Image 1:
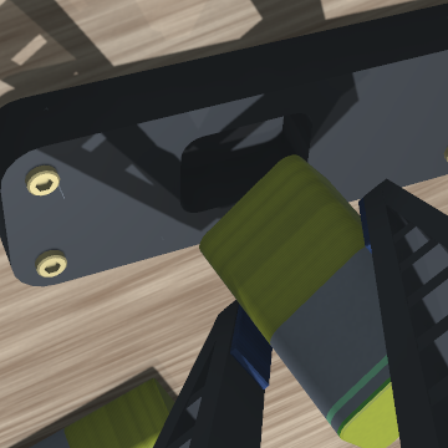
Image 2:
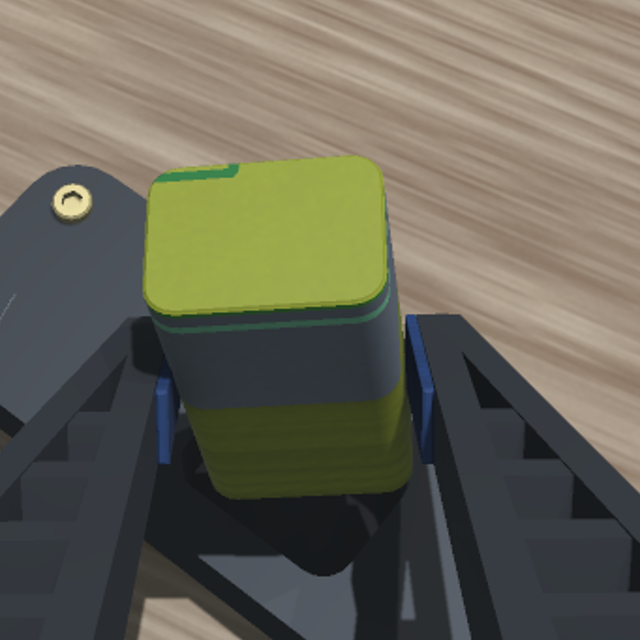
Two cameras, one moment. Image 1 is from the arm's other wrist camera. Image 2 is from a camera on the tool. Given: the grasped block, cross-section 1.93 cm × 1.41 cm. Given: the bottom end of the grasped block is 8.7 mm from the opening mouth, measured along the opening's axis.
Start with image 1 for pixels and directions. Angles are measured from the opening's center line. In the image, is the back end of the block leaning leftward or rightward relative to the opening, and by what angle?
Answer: Rightward, 7°
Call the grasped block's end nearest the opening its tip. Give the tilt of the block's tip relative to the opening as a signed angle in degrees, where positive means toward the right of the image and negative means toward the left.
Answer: -7°
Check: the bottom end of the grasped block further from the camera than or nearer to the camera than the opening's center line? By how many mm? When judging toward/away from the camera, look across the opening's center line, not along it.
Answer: 1 mm further
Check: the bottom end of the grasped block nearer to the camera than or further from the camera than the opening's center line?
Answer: further
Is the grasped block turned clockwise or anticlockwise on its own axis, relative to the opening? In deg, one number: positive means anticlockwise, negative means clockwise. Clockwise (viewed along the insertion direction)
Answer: 38
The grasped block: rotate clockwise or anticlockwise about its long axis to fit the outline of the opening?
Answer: clockwise
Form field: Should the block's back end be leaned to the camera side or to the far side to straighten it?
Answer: The back end should be leaned 3° to the camera side.
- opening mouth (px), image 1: (246, 163)
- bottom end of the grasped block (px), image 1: (264, 214)
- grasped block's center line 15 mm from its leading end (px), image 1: (323, 285)
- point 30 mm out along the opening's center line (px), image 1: (337, 315)
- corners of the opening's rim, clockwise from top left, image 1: (181, 141), (314, 108), (305, 183), (179, 217)
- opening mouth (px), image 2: (294, 469)
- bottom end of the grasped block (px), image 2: (311, 429)
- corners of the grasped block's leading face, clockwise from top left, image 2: (213, 370), (408, 359), (414, 492), (210, 501)
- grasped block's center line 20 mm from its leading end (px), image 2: (286, 326)
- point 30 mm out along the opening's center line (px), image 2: (292, 347)
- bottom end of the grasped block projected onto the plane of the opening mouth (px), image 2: (310, 461)
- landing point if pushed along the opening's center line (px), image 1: (240, 173)
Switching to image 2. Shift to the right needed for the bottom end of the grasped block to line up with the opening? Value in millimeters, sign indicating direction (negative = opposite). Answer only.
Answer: -2
